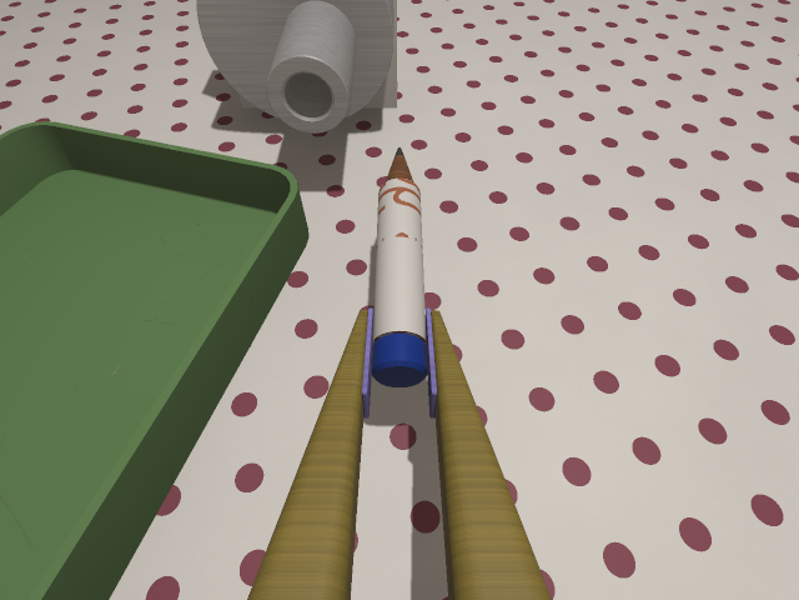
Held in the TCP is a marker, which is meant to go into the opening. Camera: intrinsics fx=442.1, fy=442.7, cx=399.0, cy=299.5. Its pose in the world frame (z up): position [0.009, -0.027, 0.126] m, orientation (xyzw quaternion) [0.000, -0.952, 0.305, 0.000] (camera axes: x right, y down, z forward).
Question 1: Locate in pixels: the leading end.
[399, 148]
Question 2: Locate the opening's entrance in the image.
[308, 97]
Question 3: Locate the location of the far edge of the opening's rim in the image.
[308, 118]
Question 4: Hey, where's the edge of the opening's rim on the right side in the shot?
[331, 101]
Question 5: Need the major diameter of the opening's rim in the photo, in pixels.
50 px
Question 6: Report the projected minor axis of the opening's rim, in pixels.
42 px
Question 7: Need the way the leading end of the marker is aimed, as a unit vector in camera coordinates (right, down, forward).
[0.00, -0.81, 0.58]
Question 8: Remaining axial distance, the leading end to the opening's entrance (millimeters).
4.3 mm
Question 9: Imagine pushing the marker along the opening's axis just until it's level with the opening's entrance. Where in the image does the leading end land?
[399, 141]
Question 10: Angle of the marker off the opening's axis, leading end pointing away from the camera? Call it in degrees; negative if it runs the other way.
0
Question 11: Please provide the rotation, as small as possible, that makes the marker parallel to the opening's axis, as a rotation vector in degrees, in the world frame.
[0, 0, 0]
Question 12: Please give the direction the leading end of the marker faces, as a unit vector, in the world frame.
[0.00, -1.00, 0.00]
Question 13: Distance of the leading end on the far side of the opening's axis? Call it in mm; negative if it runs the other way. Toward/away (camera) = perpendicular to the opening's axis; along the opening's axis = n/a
11.9
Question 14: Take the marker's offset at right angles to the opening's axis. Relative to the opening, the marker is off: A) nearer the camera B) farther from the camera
B
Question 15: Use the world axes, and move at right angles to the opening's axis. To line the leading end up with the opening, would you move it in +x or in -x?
+x
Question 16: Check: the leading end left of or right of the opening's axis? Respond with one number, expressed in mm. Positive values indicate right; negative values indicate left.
33.9
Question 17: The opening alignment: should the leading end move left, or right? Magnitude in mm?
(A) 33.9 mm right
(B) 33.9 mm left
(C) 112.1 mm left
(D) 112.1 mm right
B
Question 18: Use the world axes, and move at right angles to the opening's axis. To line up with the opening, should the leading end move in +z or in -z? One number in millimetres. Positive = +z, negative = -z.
17.4
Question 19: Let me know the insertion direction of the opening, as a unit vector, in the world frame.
[0.00, -1.00, 0.00]
